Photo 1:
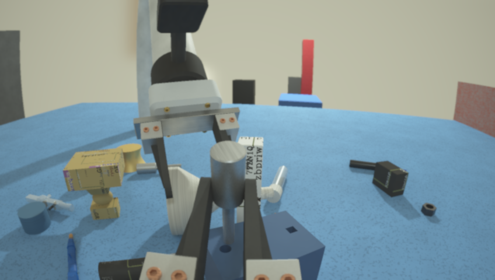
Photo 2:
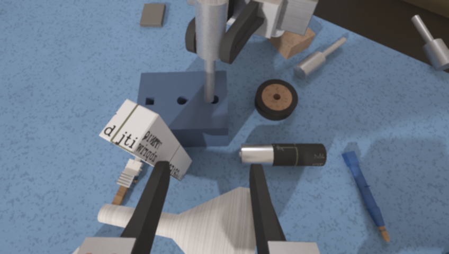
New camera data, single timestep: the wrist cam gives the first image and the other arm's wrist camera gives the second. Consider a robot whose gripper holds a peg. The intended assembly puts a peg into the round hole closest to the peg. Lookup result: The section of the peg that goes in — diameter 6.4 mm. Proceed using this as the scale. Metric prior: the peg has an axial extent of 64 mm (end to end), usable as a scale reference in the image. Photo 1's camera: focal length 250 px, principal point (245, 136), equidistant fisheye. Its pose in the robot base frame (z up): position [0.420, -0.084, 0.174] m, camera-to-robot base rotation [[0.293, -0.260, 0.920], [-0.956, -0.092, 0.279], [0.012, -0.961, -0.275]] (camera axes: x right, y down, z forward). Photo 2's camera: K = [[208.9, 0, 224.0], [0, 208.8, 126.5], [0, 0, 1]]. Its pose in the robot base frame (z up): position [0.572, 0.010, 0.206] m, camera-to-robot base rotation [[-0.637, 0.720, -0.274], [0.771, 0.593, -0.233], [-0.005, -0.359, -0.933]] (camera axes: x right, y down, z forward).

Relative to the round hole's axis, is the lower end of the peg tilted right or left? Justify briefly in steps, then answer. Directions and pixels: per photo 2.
Lower end at (209, 99)
50 mm back along its center line: (211, 27)
If it were straight, that would be at (201, 46)
The difference has a component of 12.4 px right
At about 2.12 px/mm, that's 12.4 / 2.12 = 5.8 mm
Its top leans asin(5.8 / 50) = 7° that way, so its lower end points left
Answer: left

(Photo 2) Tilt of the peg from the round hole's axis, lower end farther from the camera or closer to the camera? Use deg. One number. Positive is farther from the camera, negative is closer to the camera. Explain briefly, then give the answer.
Lower end at (209, 99)
50 mm back along its center line: (211, 27)
If it were straight, that would be at (201, 46)
The difference has a component of 21.0 px farther from the camera
At about 1.64 px/mm, that's 21.0 / 1.64 = 12.8 mm
Its top leans asin(12.8 / 50) = 15° that way, so its lower end points closer to the camera
Answer: -15

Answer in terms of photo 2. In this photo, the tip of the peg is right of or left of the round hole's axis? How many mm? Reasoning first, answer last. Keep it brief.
Lower end at (209, 99), round hole at (213, 99)
Gap along the axis ≈ 4.3 mm
Pushed straight in, it lands at (209, 102)
Its miss has a component of 4.6 px left
Scale that way ≈ 1.43 px/mm
Offset = 4.6 / 1.43 = 3.2 mm
Answer: left, 3.2 mm
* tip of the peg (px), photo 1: (228, 239)
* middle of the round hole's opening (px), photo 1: (225, 248)
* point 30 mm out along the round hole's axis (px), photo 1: (223, 205)
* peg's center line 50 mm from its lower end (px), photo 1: (228, 175)
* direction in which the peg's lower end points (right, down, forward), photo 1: [-0.04, 0.84, 0.53]
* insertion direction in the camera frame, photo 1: [-0.01, 0.96, 0.28]
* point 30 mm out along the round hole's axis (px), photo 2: (211, 74)
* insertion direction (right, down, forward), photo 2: [0.01, 0.36, 0.93]
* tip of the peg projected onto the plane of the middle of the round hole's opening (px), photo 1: (229, 245)

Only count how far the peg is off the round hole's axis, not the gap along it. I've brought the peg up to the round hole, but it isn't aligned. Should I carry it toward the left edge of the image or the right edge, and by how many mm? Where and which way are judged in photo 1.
The left edge, 2.2 mm

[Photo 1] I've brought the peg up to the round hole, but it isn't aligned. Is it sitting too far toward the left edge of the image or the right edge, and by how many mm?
The right edge, 2.2 mm

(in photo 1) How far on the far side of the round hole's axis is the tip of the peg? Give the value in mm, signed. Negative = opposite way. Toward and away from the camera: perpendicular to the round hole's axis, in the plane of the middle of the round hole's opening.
2.9
